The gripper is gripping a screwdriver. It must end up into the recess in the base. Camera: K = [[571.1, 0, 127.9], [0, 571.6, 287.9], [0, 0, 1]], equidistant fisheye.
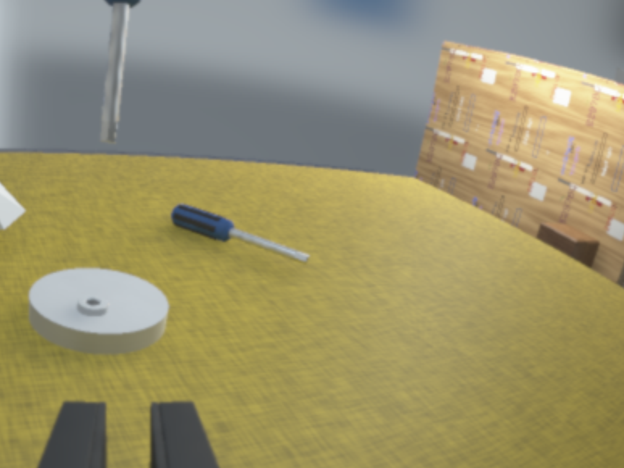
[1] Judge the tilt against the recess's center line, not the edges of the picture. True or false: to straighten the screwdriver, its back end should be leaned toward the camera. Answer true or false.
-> true
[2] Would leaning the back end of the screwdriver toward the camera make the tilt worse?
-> No
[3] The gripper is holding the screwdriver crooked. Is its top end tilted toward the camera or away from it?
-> away
